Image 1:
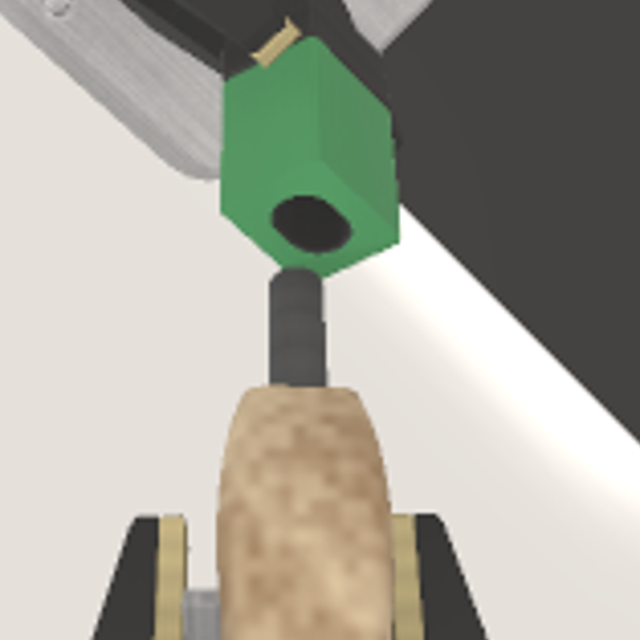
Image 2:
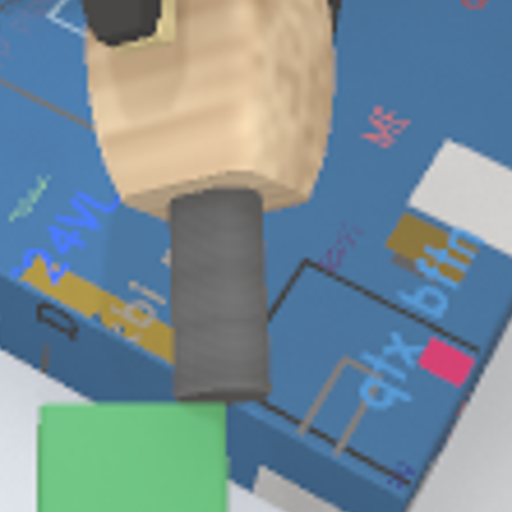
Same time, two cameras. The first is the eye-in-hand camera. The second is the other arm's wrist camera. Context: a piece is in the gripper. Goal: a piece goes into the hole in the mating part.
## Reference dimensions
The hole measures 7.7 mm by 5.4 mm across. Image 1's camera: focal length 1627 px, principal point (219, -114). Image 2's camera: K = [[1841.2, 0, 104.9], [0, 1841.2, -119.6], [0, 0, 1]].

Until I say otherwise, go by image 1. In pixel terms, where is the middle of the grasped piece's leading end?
(295, 291)

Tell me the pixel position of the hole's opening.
(311, 225)

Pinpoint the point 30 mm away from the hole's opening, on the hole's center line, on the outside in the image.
(323, 538)

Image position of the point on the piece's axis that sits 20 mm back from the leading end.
(301, 487)

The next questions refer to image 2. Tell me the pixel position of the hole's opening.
(131, 419)

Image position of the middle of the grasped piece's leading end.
(222, 398)

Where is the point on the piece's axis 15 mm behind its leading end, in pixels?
(214, 193)

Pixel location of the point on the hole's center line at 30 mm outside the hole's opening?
(126, 41)

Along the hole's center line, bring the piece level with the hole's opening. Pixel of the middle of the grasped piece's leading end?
(222, 400)

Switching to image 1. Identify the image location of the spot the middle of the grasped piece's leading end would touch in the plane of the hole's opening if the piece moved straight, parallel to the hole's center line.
(295, 289)

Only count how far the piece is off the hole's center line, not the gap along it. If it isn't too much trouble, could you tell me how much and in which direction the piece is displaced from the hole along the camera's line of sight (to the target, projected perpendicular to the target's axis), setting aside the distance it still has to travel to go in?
8.9 mm away from the camera

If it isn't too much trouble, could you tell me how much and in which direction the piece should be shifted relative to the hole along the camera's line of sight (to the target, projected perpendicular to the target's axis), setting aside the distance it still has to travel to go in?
8.9 mm toward the camera

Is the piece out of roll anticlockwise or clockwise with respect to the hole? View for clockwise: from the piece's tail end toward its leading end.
Clockwise

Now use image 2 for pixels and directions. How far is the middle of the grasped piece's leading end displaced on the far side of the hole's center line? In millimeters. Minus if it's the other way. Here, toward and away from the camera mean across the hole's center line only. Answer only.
-6.1

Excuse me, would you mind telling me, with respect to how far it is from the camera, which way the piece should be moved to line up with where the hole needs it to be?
Farther from the camera
